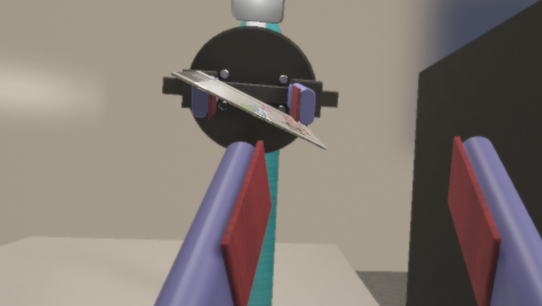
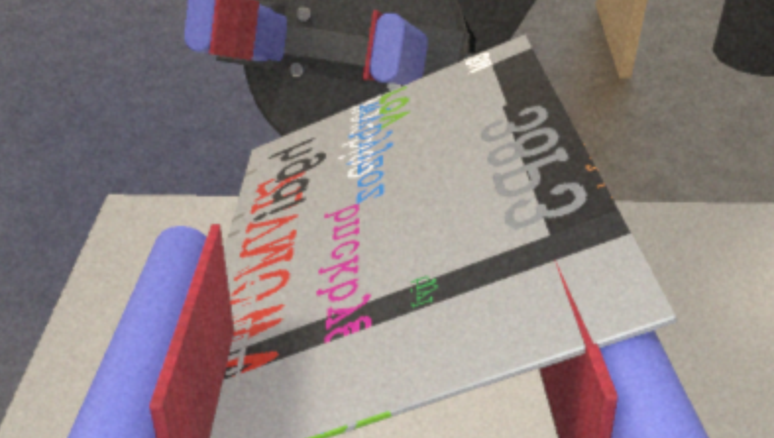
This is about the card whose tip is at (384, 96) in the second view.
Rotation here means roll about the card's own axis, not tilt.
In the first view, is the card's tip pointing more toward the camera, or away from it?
toward

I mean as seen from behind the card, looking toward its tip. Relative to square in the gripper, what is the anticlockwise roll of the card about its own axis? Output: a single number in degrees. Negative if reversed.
22

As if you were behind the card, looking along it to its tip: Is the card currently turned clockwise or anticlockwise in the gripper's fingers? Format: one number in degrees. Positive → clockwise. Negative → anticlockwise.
-22

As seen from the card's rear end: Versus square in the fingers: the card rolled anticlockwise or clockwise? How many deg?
22 deg anticlockwise

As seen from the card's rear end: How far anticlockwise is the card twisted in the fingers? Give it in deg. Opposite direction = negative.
22
